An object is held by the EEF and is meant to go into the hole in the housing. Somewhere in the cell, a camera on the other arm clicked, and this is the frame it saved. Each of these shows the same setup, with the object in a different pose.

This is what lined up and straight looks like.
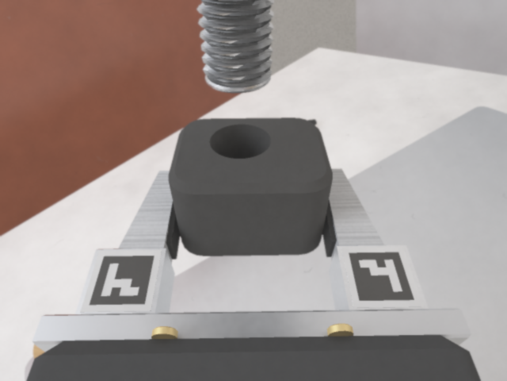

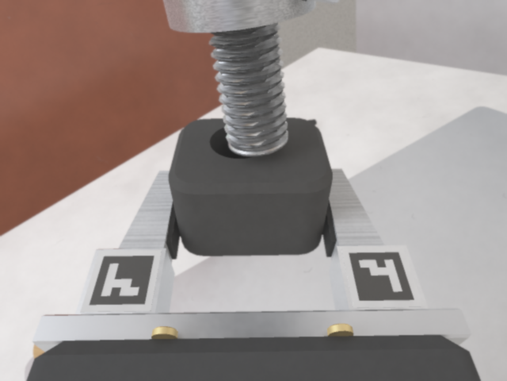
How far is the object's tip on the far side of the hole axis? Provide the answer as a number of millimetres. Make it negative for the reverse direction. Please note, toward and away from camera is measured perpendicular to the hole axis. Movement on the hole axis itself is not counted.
-3.2

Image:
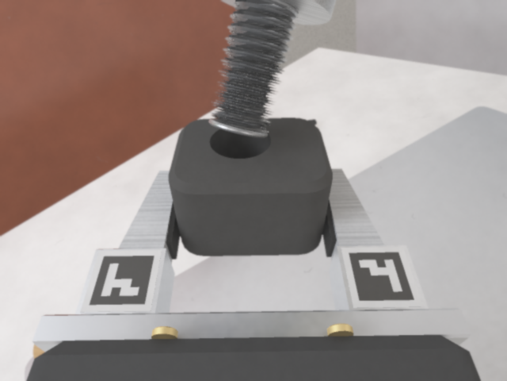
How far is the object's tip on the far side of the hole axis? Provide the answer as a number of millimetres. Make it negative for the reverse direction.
-1.8

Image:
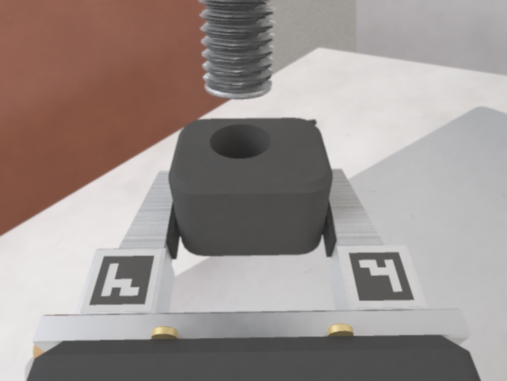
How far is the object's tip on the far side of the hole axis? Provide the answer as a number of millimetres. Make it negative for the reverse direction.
-2.8

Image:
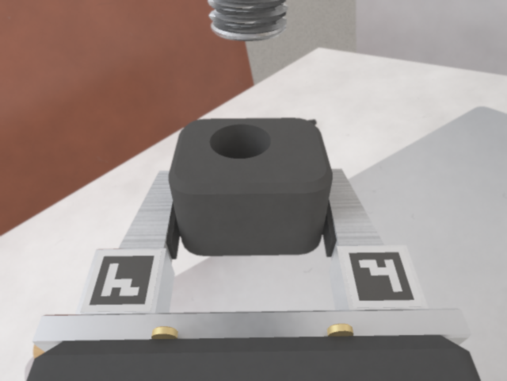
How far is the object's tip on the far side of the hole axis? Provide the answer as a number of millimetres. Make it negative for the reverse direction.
-3.0

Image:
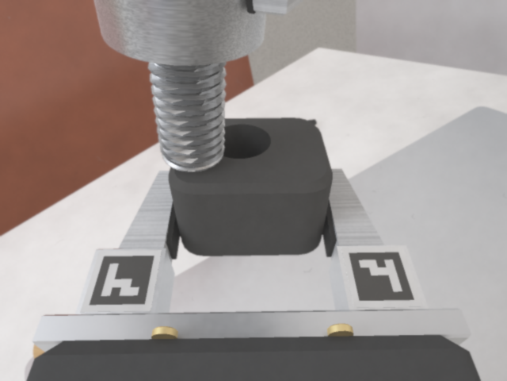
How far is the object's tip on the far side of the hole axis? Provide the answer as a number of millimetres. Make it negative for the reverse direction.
-5.2

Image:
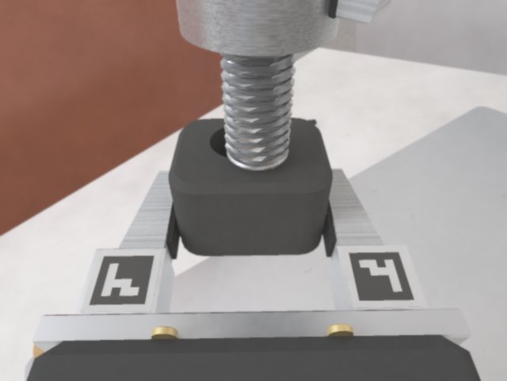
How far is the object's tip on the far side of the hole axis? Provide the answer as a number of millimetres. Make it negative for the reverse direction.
-6.8

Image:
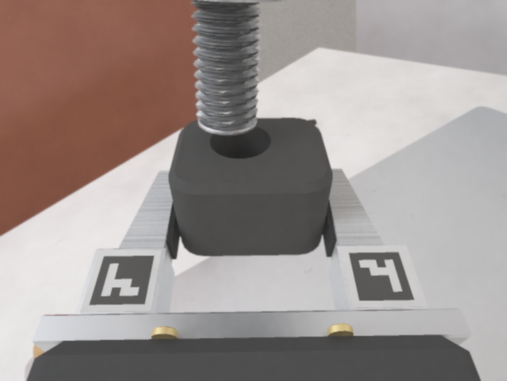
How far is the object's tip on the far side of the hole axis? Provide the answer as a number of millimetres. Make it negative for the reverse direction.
2.0
